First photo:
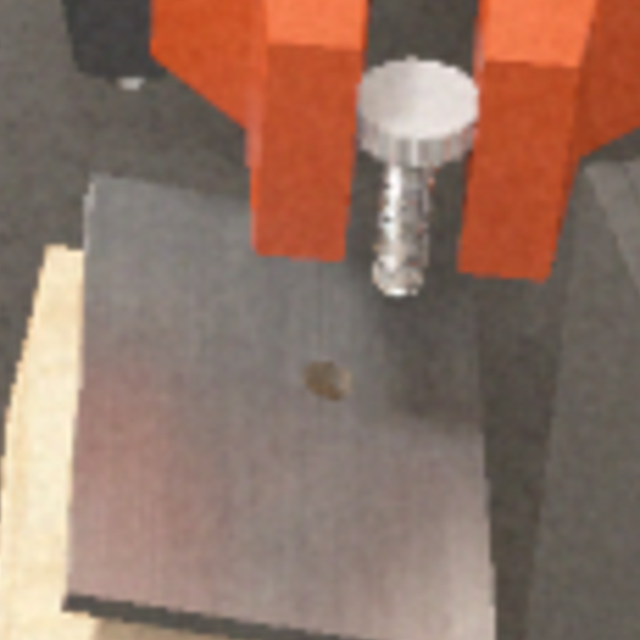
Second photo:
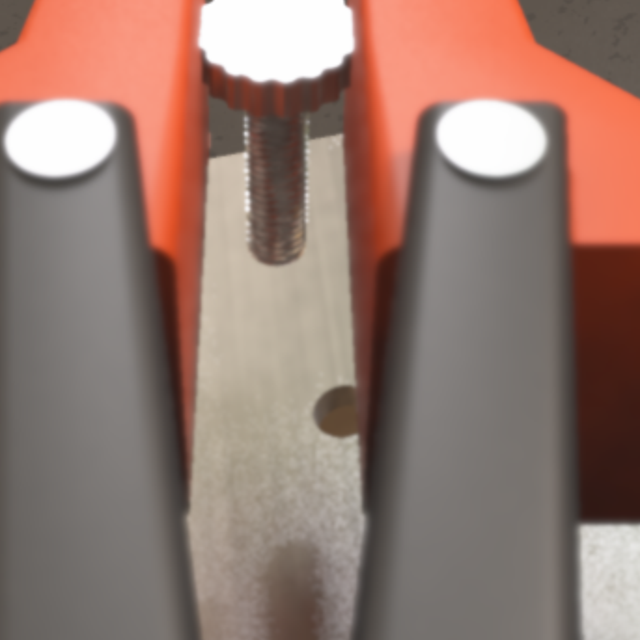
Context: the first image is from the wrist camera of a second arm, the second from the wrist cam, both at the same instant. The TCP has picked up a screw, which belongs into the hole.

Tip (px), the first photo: (397, 279)
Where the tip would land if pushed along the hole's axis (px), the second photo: (311, 383)
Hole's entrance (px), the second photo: (344, 411)

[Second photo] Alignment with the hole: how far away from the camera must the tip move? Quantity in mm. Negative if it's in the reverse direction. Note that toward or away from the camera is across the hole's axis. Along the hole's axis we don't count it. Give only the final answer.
-3.0

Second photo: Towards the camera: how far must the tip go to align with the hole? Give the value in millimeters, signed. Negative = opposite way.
3.0

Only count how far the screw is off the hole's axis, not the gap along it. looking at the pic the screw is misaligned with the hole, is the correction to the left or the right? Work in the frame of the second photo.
to the right

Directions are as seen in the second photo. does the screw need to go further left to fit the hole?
no
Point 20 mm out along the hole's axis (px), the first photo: (388, 202)
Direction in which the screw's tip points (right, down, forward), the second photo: [0.00, 0.79, 0.61]
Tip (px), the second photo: (276, 246)
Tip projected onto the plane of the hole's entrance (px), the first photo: (352, 408)
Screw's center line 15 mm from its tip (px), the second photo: (276, 73)
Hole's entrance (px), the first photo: (328, 380)
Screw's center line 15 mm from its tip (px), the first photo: (413, 133)
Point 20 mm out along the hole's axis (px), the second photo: (297, 216)

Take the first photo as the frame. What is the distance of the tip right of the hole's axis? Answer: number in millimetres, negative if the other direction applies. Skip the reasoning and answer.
2.6

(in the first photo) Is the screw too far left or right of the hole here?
right
